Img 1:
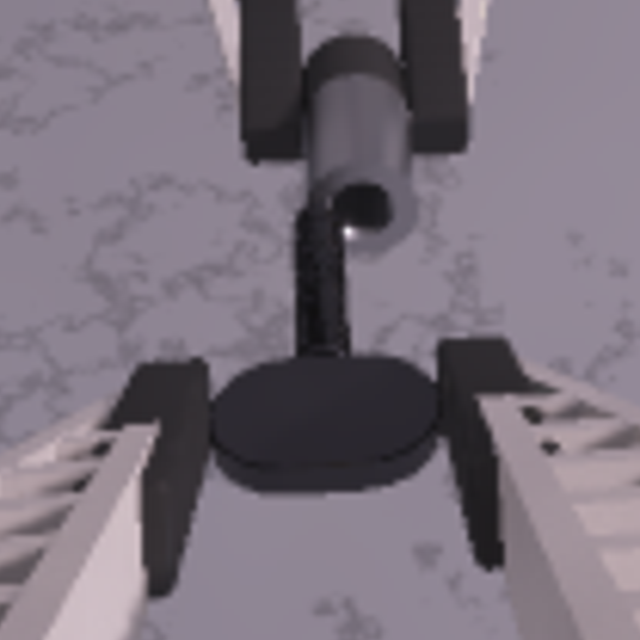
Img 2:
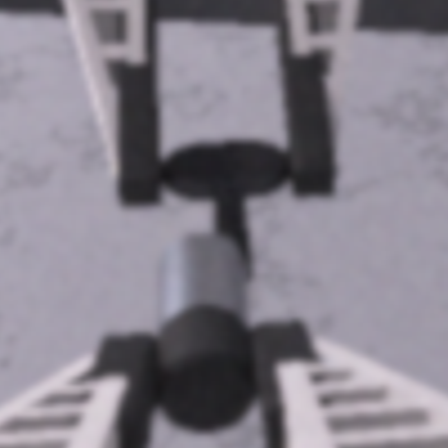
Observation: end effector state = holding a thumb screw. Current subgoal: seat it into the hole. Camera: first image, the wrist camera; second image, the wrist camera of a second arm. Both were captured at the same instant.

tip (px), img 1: (317,222)
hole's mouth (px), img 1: (362,210)
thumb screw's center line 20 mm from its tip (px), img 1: (322,331)
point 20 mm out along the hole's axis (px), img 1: (369,320)
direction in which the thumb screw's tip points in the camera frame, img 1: [-0.07, -0.46, 0.89]
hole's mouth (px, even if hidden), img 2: (201,270)
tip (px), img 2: (235,274)
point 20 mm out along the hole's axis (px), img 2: (199,205)
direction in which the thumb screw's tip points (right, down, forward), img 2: [0.08, 0.39, -0.92]
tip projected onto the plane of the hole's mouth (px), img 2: (235,274)
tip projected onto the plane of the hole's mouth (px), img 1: (317,221)
